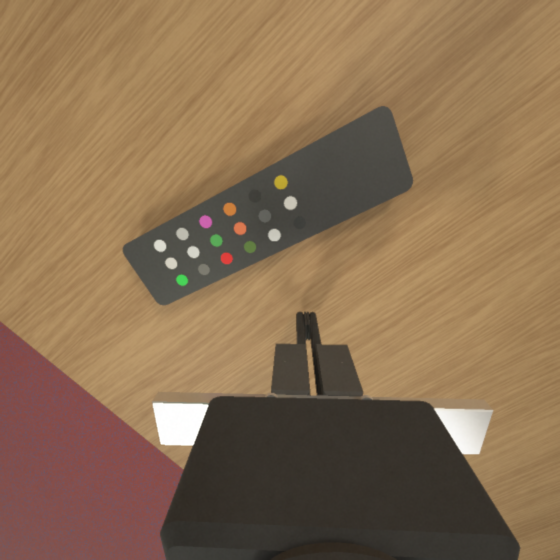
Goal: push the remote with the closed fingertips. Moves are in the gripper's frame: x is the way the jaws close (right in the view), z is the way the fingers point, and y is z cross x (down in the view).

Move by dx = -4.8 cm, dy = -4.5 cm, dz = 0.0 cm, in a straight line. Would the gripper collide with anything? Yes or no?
Yes

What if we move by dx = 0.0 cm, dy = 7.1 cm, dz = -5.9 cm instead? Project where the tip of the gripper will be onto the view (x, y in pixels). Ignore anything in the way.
(308, 482)

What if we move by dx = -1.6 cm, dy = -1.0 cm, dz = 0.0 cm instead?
(281, 305)
